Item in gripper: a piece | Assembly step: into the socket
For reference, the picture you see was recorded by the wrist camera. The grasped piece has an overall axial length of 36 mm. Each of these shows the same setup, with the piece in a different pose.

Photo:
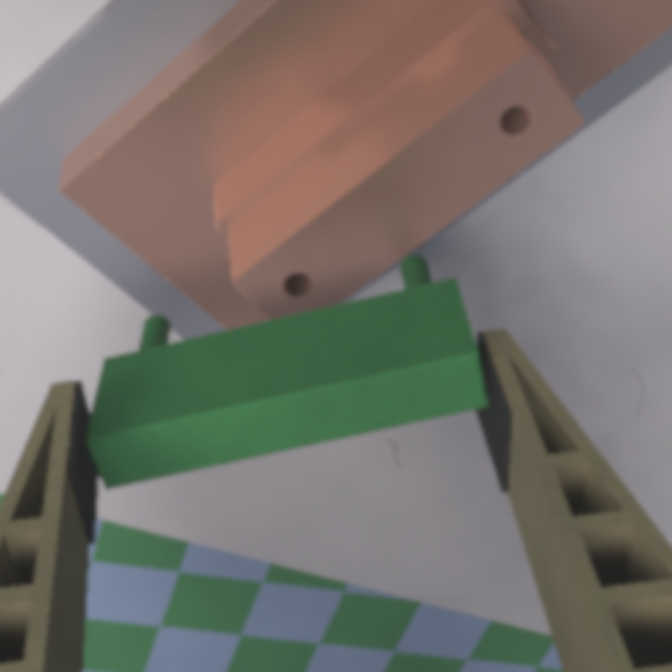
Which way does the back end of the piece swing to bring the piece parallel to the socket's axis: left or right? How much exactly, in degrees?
2.6 degrees right
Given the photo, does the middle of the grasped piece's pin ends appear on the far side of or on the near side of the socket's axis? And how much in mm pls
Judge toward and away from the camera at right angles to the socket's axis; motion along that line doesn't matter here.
10.7 mm to the far side
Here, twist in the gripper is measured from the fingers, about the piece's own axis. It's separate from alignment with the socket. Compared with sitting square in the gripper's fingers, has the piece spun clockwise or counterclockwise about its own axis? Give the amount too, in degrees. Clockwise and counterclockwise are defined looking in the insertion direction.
9.0 degrees counterclockwise
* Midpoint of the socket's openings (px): [401, 206]
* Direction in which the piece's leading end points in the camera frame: [-0.02, -0.51, 0.86]

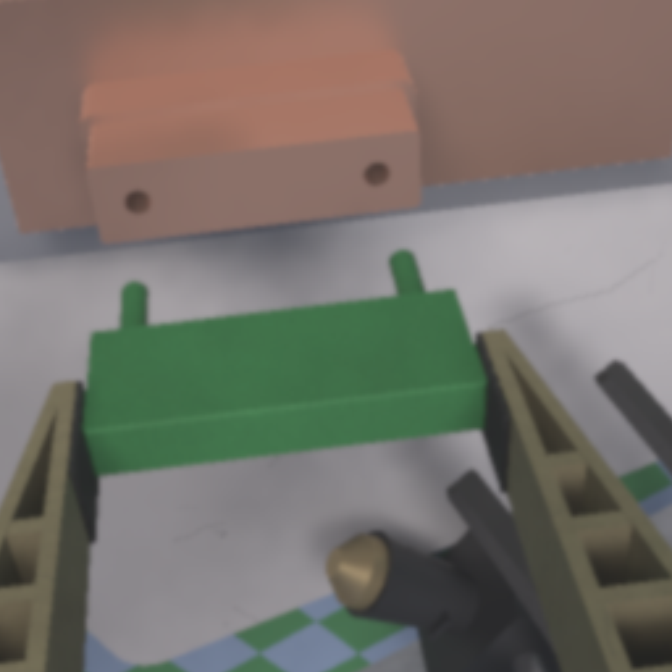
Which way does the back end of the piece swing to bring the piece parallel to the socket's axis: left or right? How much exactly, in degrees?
0.0 degrees
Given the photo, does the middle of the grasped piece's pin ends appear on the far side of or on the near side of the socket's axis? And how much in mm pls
0.0 mm
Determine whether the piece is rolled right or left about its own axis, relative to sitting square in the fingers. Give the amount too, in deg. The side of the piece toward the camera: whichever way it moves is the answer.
0.0 degrees
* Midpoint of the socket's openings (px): [257, 188]
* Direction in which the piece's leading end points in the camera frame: [-0.09, -0.62, 0.78]

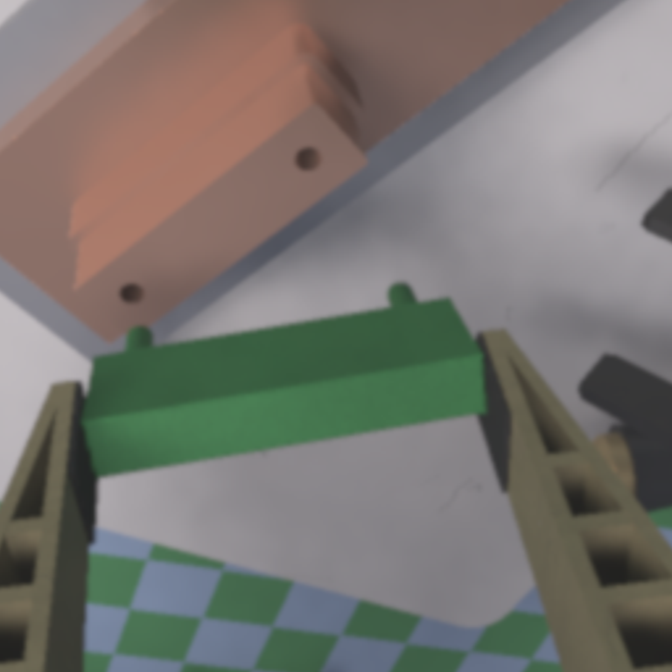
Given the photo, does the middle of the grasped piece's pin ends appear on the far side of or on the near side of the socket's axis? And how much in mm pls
0.8 mm to the near side
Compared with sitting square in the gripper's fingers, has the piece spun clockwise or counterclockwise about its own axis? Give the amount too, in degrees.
2.5 degrees counterclockwise
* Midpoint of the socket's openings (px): [217, 228]
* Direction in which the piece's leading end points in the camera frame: [-0.09, -0.40, 0.91]

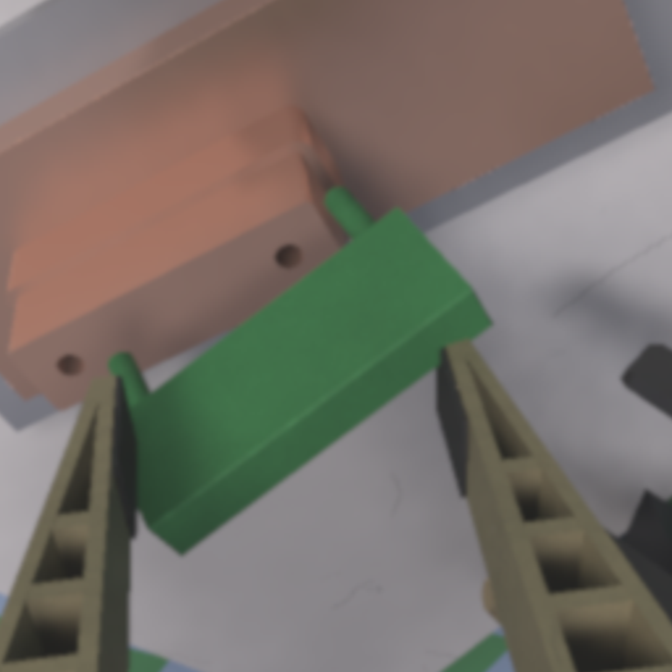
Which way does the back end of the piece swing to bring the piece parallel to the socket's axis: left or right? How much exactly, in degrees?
18.0 degrees left
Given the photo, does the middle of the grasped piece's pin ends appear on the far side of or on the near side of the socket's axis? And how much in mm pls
10.6 mm to the near side
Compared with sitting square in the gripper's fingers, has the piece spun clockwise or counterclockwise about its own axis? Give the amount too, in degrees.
24.8 degrees counterclockwise
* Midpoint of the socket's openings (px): [177, 312]
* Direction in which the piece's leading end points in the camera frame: [-0.40, -0.58, 0.71]

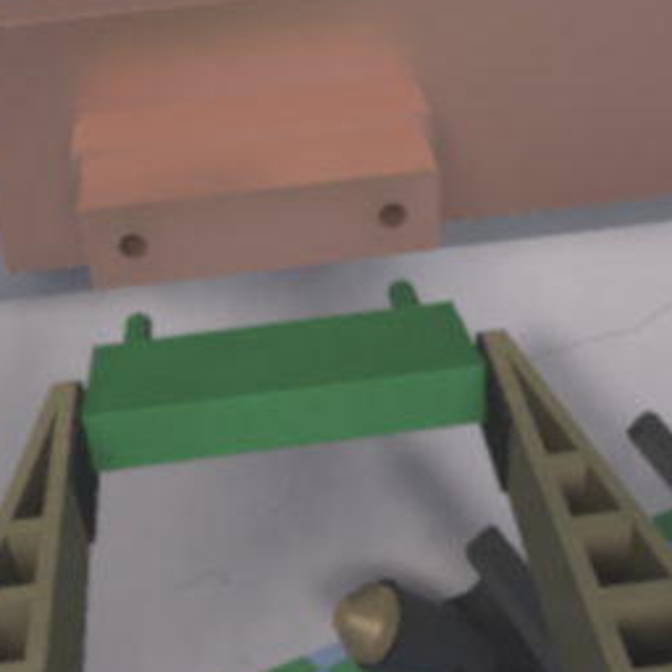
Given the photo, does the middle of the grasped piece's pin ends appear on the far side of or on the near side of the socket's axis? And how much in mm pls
8.8 mm to the far side
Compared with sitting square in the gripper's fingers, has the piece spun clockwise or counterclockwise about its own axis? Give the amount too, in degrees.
0.1 degrees counterclockwise
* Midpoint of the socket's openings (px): [263, 230]
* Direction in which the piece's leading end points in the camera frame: [-0.09, -0.44, 0.89]

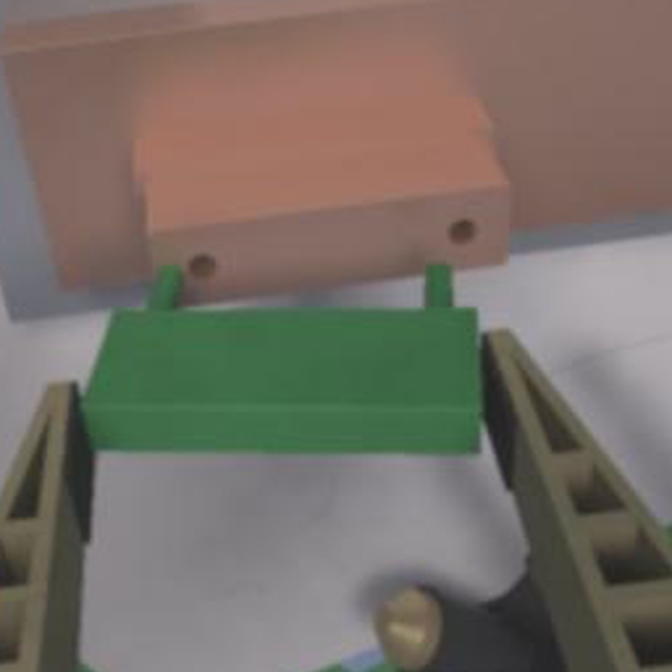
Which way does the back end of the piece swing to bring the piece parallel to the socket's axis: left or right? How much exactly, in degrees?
12.1 degrees right
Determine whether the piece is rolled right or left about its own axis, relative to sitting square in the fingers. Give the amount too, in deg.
0.0 degrees
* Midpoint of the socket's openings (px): [333, 249]
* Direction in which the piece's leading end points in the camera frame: [0.09, -0.63, 0.77]

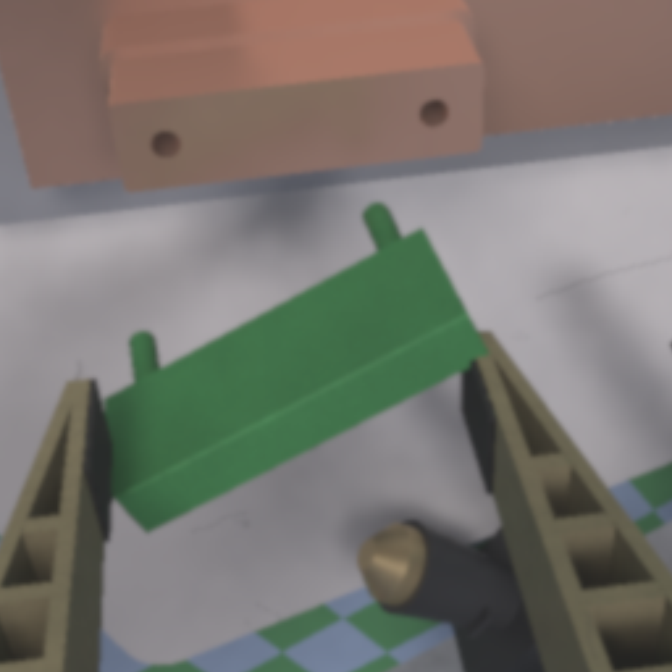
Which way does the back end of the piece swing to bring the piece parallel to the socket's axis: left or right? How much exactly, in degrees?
5.6 degrees left
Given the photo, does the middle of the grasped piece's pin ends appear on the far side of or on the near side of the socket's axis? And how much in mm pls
17.7 mm to the far side
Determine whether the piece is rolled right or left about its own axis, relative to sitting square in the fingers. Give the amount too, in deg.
22.6 degrees left
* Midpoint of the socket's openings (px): [300, 129]
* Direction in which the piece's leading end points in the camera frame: [-0.19, -0.60, 0.77]

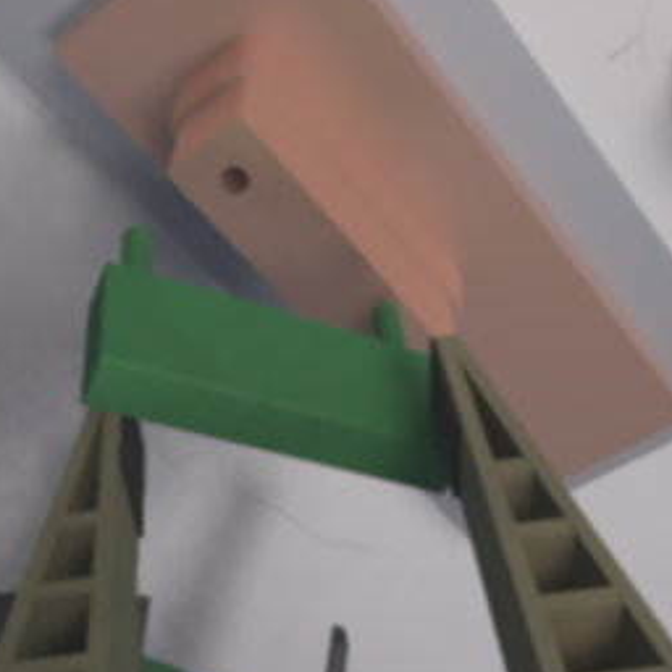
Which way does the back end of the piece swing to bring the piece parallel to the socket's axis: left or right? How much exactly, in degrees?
8.9 degrees left
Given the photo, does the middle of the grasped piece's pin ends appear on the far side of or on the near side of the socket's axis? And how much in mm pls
2.1 mm to the near side
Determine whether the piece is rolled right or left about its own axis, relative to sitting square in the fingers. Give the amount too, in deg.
28.1 degrees right
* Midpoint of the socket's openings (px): [318, 273]
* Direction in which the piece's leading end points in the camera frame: [-0.09, -0.62, 0.78]
